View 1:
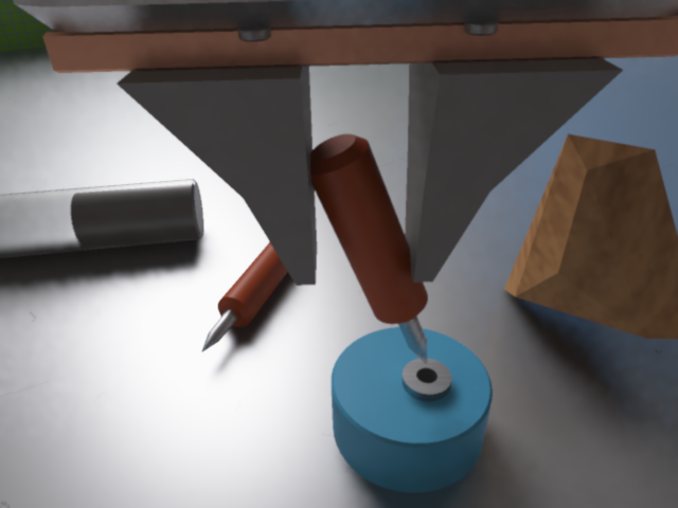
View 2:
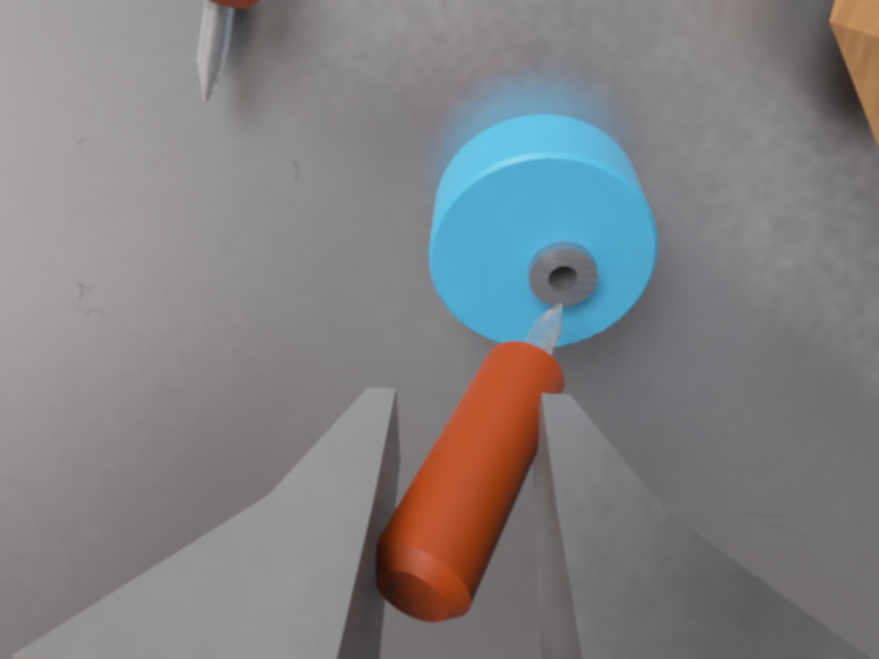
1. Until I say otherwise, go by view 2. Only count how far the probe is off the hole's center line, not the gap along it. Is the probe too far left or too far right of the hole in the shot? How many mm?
Left, 1.3 mm
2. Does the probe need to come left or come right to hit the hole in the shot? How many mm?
Right, 1.3 mm
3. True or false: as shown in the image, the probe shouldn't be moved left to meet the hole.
True
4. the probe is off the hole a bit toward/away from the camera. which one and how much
away, 1.3 mm
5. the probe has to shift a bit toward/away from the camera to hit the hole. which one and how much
toward, 1.3 mm
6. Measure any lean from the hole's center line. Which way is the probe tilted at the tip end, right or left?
Right
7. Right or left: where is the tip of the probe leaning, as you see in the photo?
right
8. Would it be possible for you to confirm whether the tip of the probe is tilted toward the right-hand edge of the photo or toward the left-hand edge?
It is tilted toward the right-hand edge.
